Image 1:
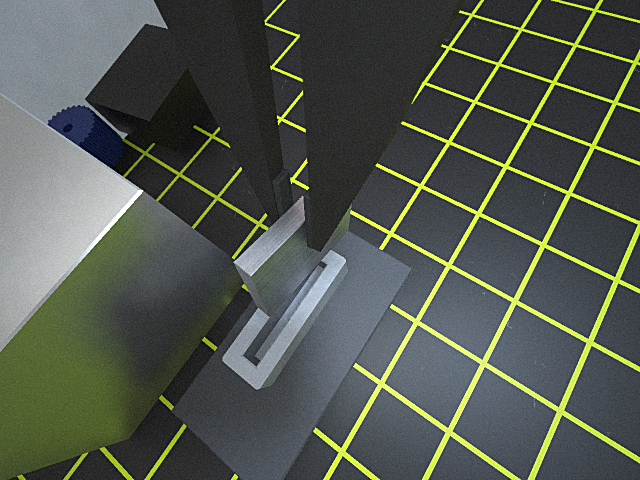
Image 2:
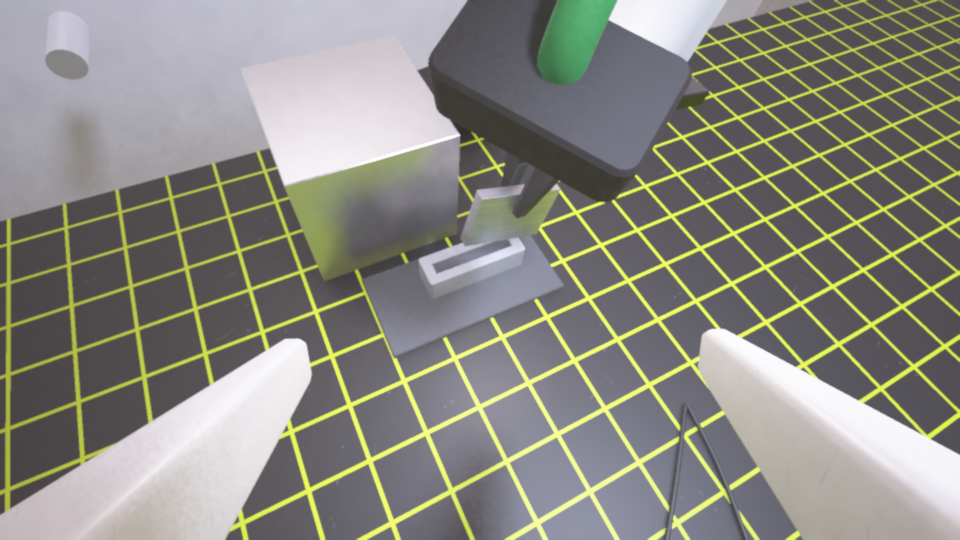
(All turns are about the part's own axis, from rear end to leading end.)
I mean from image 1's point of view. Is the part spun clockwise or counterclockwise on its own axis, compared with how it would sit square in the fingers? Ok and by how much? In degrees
clockwise, 8°
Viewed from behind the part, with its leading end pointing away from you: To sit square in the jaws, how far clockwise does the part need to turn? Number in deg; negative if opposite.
-8
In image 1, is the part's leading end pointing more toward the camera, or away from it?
away
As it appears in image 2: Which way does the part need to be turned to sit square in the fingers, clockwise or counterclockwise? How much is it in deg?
counterclockwise, 8°
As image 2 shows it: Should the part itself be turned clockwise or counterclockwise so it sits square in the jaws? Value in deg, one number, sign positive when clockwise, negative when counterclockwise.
-8
